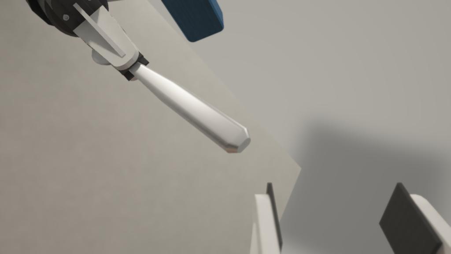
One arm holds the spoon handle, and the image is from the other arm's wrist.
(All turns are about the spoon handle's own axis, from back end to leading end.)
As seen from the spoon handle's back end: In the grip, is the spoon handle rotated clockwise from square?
No
